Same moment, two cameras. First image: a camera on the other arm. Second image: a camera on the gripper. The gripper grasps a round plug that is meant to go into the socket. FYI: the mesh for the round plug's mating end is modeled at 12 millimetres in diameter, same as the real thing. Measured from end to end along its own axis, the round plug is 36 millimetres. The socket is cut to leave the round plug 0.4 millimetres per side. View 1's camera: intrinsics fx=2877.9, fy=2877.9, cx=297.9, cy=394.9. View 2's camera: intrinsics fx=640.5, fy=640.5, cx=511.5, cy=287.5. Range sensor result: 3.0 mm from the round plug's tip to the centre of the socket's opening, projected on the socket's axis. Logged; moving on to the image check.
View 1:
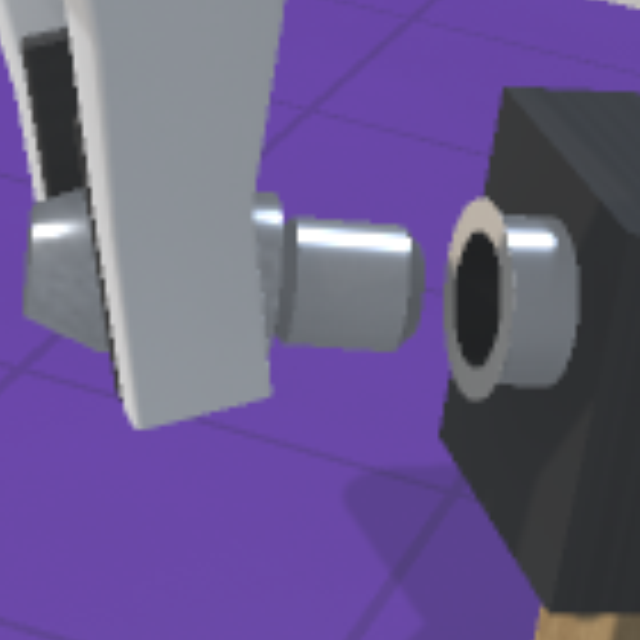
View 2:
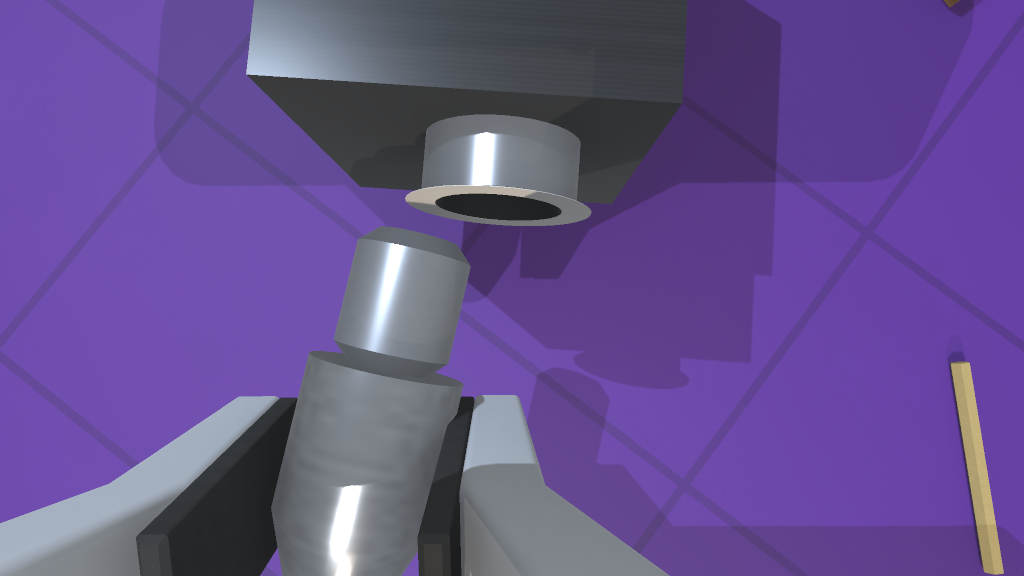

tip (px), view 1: (415, 290)
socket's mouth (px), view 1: (477, 299)
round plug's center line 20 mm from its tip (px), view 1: (205, 273)
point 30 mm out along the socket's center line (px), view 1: (158, 290)
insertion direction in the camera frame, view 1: [0.96, 0.02, 0.28]
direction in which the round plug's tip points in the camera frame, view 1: [0.99, 0.07, 0.15]
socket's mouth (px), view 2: (498, 208)
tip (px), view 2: (418, 237)
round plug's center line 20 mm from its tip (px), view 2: (374, 425)
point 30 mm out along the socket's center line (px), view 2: (476, 513)
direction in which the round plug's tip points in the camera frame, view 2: [0.22, -0.97, 0.06]
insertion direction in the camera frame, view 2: [0.07, -0.99, 0.08]
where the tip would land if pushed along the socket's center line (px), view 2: (421, 208)
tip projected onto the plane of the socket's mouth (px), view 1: (446, 291)
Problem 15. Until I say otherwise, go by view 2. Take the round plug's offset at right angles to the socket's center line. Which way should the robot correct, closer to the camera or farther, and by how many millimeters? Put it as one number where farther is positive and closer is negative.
-3.9 mm
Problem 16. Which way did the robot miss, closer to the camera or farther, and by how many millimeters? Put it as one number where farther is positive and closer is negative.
+3.9 mm
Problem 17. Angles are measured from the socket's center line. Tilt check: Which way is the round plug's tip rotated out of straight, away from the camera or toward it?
The tip is rotated 2° toward the camera.
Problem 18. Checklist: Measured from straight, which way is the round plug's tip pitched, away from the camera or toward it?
The tip is pitched 2° toward the camera.
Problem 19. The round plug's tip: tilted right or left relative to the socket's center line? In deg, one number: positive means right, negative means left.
8
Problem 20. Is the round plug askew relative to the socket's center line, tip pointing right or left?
right
